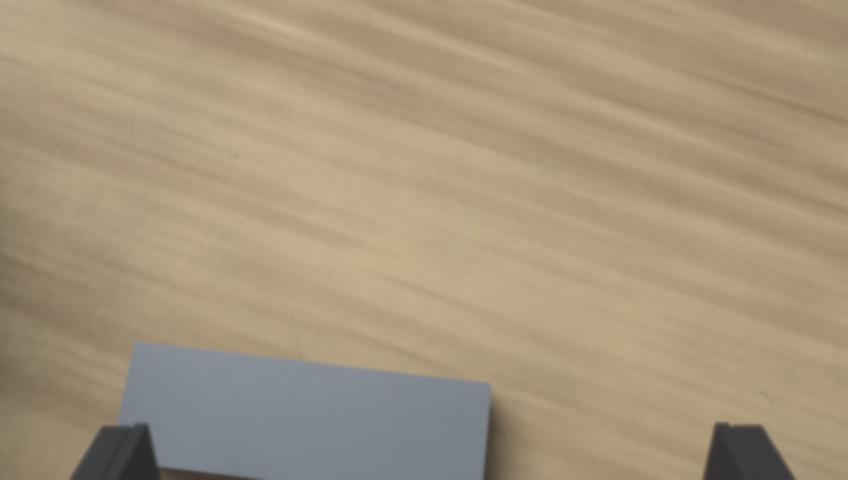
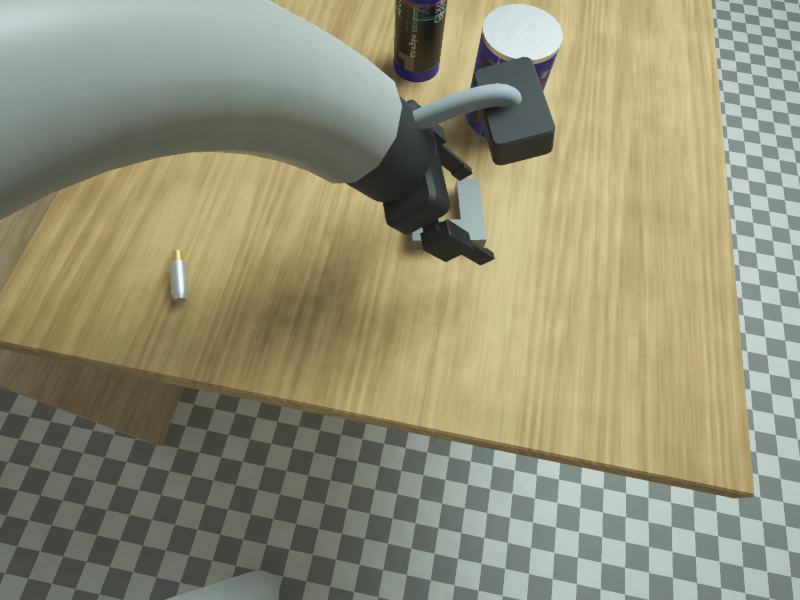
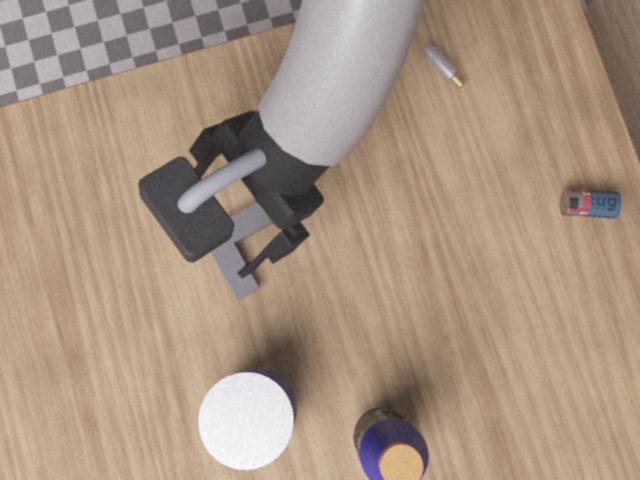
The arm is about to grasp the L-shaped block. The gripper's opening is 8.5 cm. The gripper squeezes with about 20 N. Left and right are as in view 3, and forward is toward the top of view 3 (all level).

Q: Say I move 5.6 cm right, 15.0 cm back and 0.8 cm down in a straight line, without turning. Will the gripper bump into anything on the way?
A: Yes
